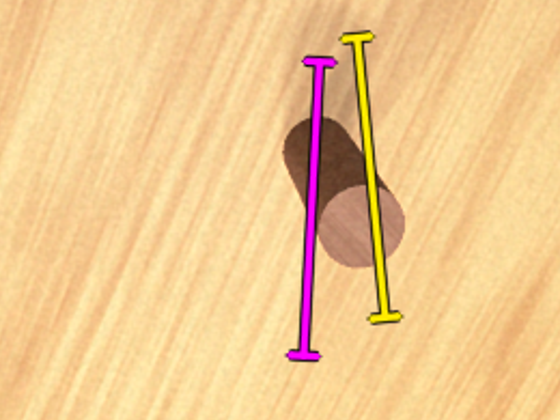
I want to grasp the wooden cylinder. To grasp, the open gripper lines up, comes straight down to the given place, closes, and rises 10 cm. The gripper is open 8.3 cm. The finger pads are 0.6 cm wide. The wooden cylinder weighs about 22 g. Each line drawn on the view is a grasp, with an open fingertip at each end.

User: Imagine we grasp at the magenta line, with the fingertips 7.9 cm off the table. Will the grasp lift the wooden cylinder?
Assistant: No
